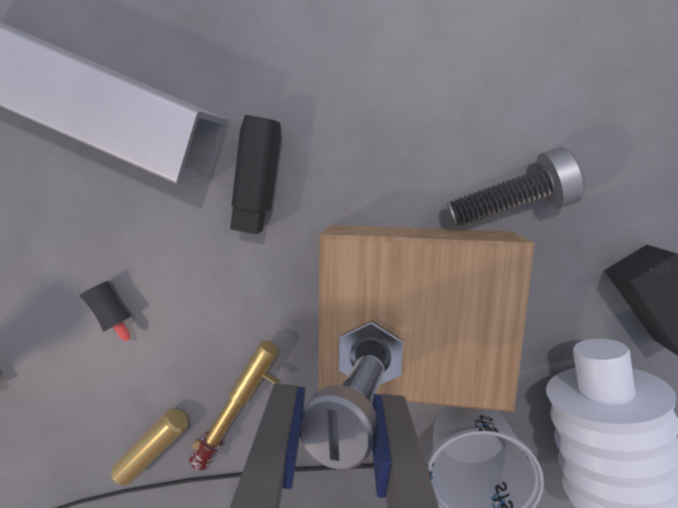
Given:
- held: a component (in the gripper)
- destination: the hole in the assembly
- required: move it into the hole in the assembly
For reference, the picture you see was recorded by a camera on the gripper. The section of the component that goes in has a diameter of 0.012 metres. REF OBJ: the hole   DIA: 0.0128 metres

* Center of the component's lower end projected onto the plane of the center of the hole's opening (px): [370, 367]
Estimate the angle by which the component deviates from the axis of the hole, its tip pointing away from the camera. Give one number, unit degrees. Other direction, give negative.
+3
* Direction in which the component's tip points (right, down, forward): [0.30, -0.13, 0.95]
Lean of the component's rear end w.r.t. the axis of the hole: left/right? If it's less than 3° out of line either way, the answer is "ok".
Left
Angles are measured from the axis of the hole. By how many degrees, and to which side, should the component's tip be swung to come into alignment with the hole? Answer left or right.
10 degrees, left
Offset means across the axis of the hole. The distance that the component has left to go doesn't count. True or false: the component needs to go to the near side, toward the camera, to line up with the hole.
True
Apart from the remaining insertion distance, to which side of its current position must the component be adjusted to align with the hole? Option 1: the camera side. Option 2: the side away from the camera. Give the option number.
1
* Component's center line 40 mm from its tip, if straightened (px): [361, 432]
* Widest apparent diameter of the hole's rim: 32 px
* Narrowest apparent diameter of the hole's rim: 29 px
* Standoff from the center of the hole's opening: 1.1 mm
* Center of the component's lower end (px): [370, 368]
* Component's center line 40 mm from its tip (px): [340, 421]
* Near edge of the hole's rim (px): [372, 342]
